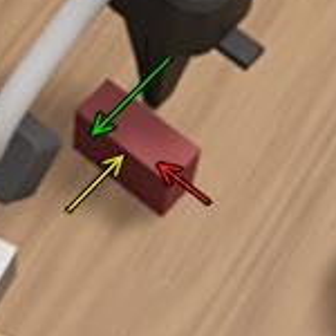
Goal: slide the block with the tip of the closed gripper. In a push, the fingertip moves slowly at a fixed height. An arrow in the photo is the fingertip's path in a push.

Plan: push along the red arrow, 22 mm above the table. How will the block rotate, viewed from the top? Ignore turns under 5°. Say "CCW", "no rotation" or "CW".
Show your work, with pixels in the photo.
The push goes from (208, 202) to (160, 165).
In the photo, it goes mostly left.
The center of mass is at (134, 148).
The push's line passes through the center of mass.
Pushing left, through the center of mass, slides it with almost no turn.
Answer: no rotation
